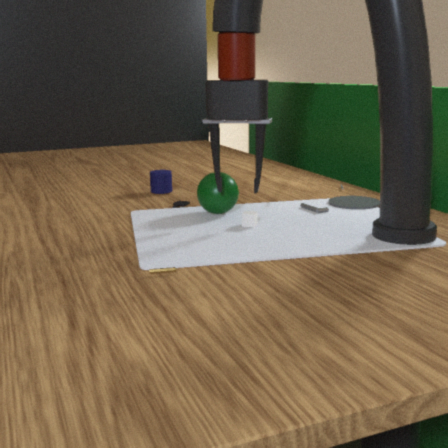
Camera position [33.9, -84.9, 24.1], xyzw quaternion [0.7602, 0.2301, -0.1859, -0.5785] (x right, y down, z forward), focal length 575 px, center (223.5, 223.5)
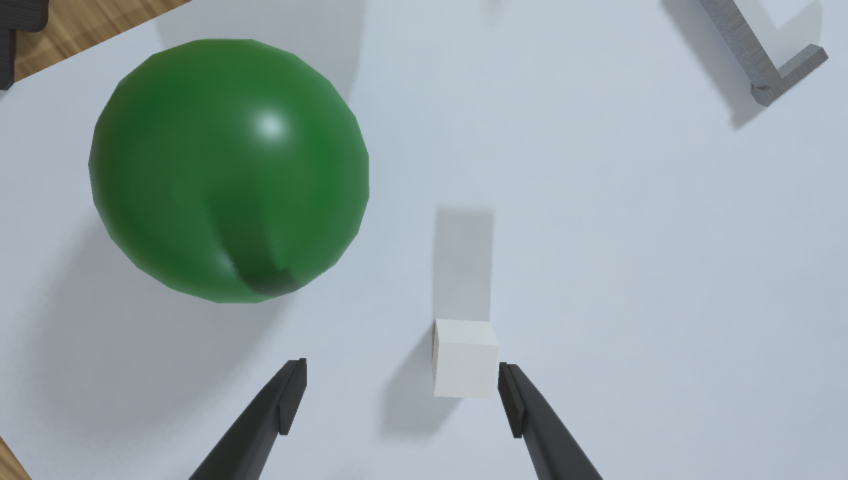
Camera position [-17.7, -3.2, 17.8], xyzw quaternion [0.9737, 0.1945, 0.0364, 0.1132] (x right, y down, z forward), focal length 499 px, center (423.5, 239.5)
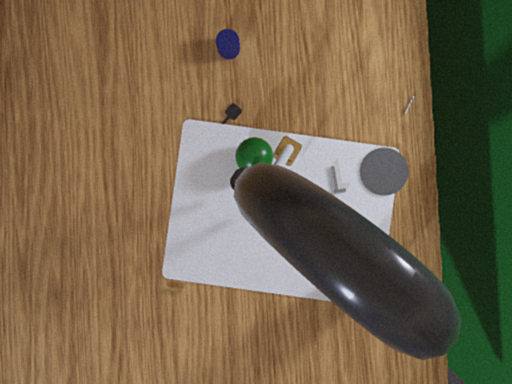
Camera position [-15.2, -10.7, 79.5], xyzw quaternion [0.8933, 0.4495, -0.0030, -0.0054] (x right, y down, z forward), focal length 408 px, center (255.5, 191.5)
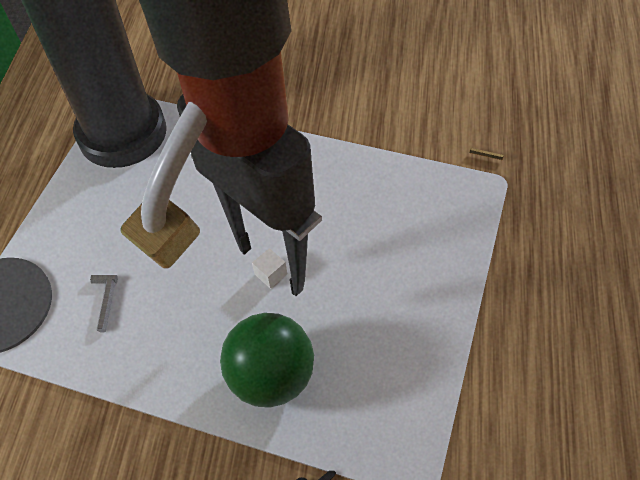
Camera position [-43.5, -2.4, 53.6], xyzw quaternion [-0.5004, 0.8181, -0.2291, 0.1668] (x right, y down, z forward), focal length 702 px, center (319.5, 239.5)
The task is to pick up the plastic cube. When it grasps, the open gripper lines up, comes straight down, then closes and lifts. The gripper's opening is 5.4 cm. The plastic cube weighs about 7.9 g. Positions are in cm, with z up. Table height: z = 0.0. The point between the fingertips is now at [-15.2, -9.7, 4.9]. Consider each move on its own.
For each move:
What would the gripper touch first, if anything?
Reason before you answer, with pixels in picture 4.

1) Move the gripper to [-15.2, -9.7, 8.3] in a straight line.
Path of the gripper's tip: [271, 270] to [266, 248]
Height above the table: 4.9 cm to 8.3 cm
Nothing is in the way.
Answer: Nothing

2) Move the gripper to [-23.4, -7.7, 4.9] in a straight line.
Path of the gripper's tip: [271, 270] to [291, 366]
Height above the table: 4.9 cm to 4.9 cm
After 2.8 cm, a finger hits the ball at [299, 325].
Answer: The ball

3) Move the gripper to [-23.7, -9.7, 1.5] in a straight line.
Path of the gripper's tip: [271, 270] to [320, 375]
Height above the table: 4.9 cm to 1.5 cm
After 6.2 cm, a finger hits the ball at [274, 317].
Answer: The ball

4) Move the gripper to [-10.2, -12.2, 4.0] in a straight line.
Path of the gripper's tip: [271, 270] to [275, 220]
Height above the table: 4.9 cm to 4.0 cm
Nothing is in the way.
Answer: Nothing

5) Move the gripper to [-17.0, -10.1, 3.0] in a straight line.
Path of the gripper's tip: [271, 270] to [286, 297]
Height above the table: 4.9 cm to 3.0 cm
Nothing is in the way.
Answer: Nothing
